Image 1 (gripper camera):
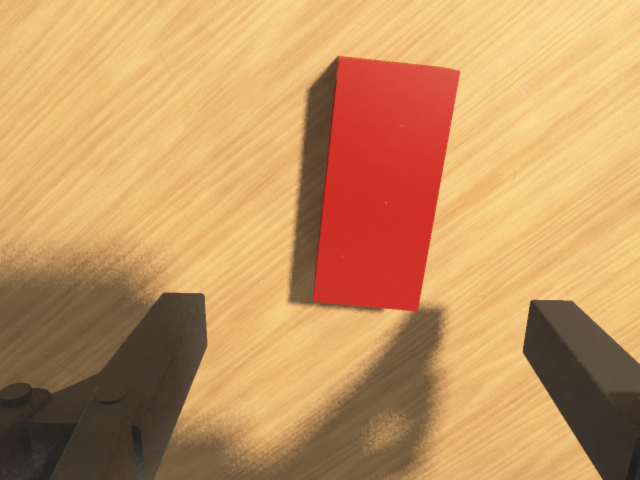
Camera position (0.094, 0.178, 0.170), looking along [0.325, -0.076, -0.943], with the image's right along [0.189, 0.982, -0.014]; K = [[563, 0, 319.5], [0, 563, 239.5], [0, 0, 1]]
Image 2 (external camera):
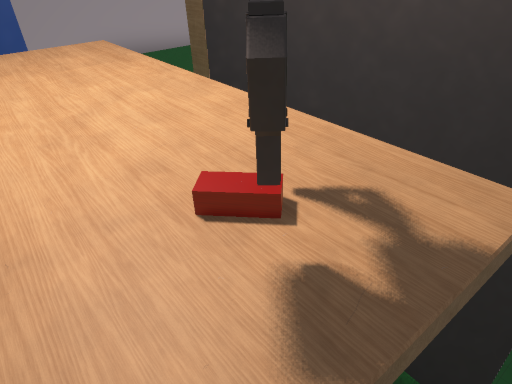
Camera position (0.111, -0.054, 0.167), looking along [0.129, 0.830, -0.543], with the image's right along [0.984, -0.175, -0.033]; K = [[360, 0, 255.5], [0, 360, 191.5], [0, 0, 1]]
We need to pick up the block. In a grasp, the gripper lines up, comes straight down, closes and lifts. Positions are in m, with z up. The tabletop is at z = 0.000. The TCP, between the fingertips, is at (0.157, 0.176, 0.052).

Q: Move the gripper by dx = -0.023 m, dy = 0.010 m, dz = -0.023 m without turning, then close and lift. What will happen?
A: The fingers miss it, and close on air.

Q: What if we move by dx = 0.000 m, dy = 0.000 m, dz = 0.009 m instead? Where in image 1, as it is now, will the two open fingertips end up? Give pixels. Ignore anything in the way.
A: (197, 341) and (540, 348)
